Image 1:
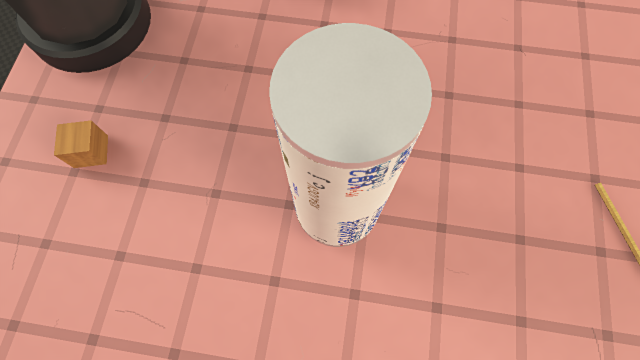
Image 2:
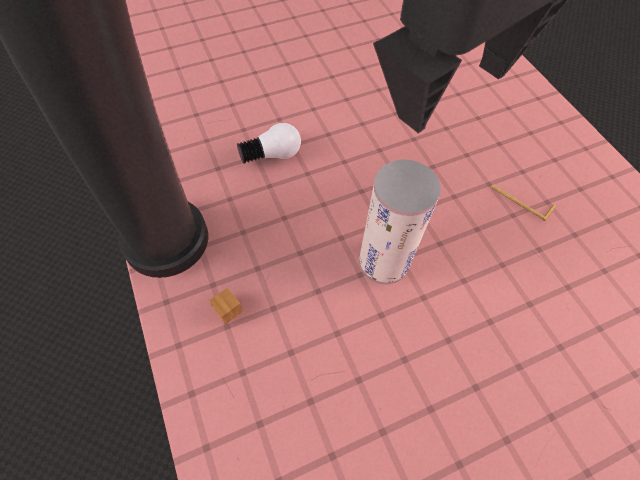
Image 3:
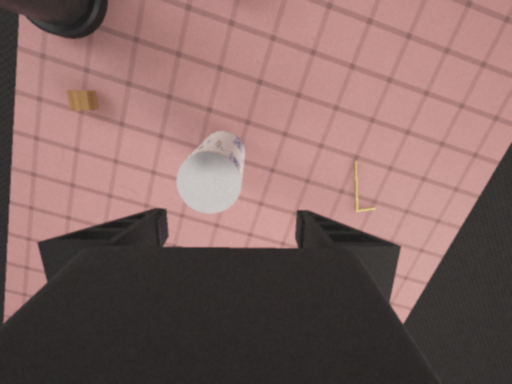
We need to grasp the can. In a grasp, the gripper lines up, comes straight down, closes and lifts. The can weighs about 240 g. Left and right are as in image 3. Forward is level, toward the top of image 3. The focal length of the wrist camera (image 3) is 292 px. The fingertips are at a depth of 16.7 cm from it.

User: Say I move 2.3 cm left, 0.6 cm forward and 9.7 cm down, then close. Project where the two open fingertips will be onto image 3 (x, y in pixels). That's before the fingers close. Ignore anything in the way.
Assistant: (170, 169) and (253, 171)

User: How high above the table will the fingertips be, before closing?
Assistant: 11.4 cm

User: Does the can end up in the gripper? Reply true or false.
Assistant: true

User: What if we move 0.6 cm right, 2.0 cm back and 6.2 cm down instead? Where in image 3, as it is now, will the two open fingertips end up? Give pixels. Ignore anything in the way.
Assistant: (198, 213) and (290, 214)

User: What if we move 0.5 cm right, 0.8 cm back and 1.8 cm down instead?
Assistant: (184, 222) and (298, 223)

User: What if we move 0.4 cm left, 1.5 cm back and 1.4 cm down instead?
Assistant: (170, 235) and (285, 236)
